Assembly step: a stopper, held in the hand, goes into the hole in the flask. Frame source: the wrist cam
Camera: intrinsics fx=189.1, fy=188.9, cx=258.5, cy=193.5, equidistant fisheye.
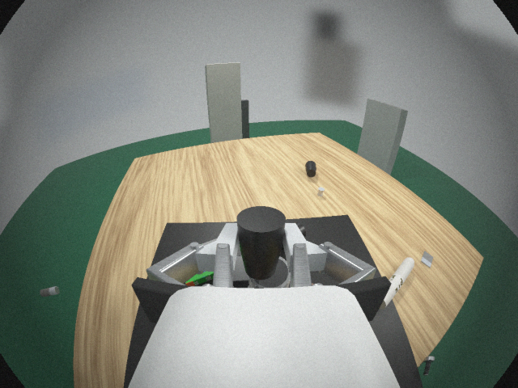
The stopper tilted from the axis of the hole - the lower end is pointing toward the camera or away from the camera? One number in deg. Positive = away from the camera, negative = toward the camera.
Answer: -10.5
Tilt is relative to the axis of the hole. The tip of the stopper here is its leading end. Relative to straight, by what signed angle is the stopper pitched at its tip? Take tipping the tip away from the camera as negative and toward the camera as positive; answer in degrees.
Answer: +10.5°
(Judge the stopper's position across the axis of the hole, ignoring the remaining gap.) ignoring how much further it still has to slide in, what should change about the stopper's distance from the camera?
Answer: make it farther
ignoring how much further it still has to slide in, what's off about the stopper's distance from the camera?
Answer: it's too close
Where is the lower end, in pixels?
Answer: (260, 268)
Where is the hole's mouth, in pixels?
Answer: (270, 271)
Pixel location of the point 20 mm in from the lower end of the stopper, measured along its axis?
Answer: (260, 248)
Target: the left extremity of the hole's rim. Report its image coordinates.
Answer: (251, 270)
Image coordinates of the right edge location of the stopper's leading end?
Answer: (275, 268)
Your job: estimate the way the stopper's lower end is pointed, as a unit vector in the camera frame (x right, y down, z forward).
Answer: [-0.01, 0.91, 0.42]
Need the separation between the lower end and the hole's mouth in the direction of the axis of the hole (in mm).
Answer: 6.8
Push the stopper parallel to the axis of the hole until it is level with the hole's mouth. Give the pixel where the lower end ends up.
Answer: (260, 273)
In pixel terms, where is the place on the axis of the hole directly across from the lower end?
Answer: (270, 266)
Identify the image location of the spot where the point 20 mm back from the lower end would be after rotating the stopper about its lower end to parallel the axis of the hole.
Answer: (260, 252)
